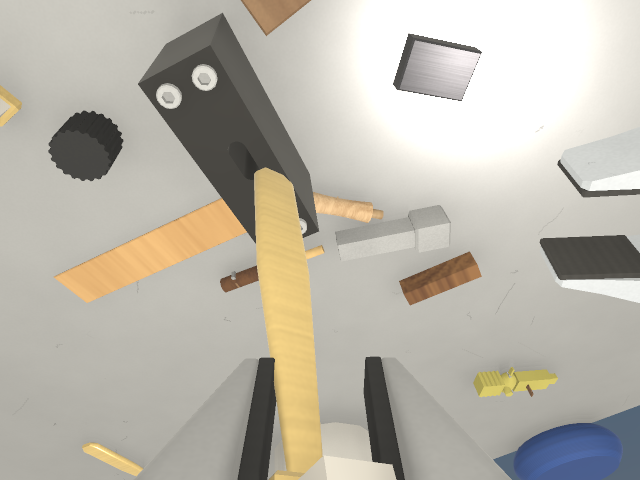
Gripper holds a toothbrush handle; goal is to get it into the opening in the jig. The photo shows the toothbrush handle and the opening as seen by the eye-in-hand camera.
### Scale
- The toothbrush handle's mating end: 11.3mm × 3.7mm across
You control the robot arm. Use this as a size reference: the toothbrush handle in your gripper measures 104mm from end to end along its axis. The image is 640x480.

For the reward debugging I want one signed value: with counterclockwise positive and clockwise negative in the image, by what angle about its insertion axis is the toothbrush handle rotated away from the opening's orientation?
35°
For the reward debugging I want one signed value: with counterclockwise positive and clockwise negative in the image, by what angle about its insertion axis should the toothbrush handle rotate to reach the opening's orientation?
-35°
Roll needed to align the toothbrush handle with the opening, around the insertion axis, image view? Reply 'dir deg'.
cw 35
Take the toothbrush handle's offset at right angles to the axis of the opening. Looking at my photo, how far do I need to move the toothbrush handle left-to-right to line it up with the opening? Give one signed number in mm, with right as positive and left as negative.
-7.9 mm
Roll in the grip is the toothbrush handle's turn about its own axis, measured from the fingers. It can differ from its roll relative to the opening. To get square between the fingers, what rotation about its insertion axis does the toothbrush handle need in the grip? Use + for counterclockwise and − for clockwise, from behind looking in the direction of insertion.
31°
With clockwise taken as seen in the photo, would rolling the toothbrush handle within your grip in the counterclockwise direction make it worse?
No
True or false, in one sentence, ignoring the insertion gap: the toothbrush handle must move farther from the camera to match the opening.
False, it must not move farther from the camera.
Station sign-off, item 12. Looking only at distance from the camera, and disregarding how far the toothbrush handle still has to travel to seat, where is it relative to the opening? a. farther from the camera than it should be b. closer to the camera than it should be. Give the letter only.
a
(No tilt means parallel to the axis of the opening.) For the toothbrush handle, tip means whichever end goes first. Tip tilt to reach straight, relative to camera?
2° toward the camera.
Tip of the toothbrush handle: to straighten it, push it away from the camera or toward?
Toward
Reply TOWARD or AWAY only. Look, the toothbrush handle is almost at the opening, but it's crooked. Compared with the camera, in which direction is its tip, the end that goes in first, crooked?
AWAY
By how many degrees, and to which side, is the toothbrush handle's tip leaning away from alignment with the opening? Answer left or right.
2 degrees, left
